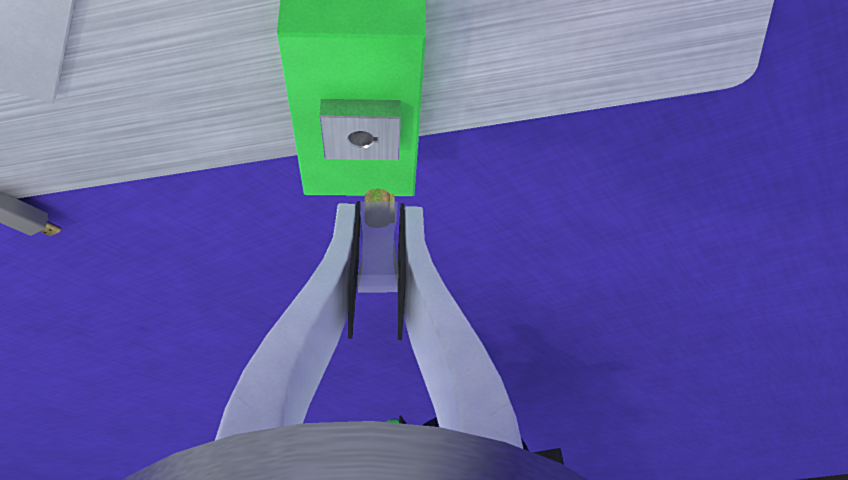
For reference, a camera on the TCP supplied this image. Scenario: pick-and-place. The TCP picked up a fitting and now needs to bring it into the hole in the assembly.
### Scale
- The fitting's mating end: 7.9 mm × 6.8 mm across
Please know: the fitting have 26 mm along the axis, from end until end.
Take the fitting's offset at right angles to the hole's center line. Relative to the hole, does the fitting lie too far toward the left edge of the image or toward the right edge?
It lies too far toward the right edge.
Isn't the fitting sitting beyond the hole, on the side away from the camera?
No
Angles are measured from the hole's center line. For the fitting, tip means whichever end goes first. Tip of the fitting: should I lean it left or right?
Right.
